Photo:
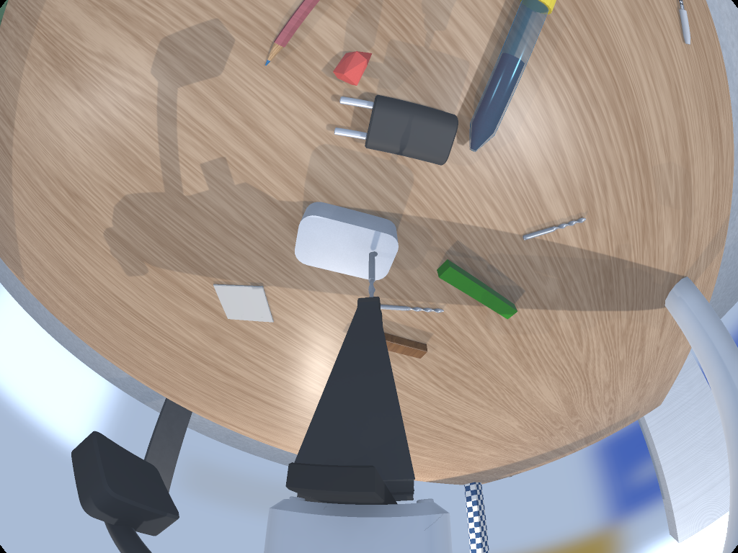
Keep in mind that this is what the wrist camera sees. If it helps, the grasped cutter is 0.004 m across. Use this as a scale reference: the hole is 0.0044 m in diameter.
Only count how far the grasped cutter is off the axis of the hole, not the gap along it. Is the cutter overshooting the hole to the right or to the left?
left

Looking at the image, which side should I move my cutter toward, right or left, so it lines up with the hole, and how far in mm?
Right, 2 mm
